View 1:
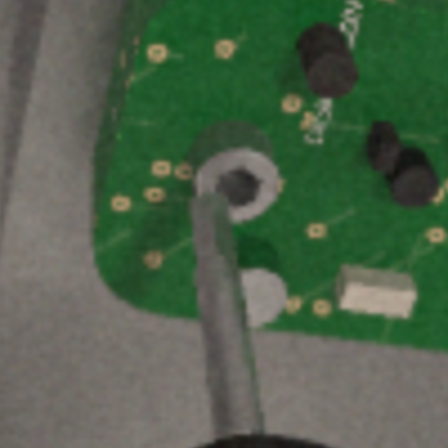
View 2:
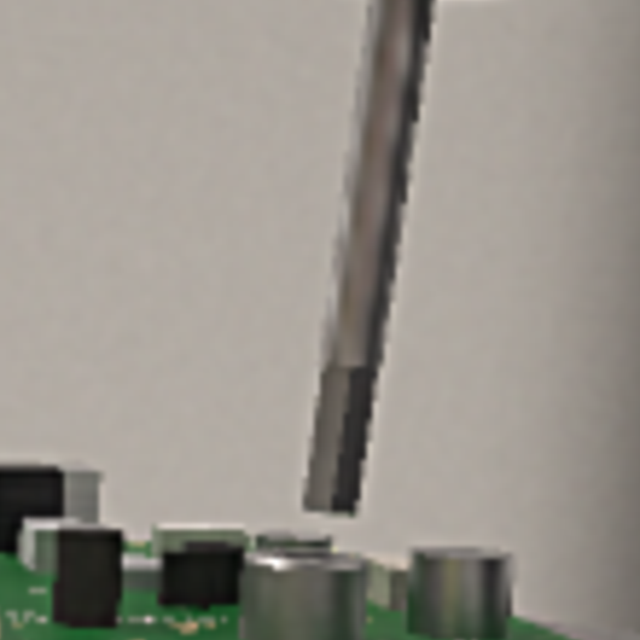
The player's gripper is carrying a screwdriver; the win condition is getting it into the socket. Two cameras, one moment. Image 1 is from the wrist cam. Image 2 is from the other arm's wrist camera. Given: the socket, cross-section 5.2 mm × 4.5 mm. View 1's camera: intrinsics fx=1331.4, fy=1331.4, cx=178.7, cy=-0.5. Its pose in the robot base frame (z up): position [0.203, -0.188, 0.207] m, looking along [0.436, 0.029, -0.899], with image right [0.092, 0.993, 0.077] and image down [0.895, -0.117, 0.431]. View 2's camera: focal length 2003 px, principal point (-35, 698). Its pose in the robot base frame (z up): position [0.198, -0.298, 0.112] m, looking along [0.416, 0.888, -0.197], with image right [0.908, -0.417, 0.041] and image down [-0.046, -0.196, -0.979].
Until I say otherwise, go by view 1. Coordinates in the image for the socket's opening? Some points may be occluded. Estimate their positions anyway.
(237, 188)
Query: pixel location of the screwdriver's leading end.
(208, 206)
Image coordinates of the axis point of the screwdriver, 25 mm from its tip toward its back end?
(234, 396)
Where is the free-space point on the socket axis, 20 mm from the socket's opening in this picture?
(263, 316)
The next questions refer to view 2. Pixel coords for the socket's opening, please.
(307, 555)
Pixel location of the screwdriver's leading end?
(328, 512)
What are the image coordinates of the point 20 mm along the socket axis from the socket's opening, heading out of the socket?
(328, 266)
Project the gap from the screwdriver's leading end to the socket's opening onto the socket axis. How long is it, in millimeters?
3.4 mm
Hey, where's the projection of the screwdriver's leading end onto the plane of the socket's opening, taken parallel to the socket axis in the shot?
(325, 561)
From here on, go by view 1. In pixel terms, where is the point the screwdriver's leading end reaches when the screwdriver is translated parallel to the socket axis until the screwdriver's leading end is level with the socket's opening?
(205, 186)
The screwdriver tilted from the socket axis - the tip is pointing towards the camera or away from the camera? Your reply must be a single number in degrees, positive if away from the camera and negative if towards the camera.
-4
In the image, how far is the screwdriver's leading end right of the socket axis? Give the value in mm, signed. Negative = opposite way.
-3.1
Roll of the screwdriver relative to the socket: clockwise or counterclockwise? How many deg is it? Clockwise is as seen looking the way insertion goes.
Can't tell exactly from this view: somewhere between 8 deg counterclockwise and 37 deg counterclockwise. A closer look or another angle would help.
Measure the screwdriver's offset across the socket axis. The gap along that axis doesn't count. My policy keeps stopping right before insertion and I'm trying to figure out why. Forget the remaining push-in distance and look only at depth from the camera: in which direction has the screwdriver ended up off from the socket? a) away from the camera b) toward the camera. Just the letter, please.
b
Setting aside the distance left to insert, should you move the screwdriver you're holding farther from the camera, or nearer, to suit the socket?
Farther
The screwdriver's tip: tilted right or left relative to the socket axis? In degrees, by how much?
right, 1 deg
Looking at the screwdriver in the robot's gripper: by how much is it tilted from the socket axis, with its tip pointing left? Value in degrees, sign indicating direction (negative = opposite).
-1
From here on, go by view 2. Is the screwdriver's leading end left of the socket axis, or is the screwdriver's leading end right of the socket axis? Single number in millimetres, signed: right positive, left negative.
1.3
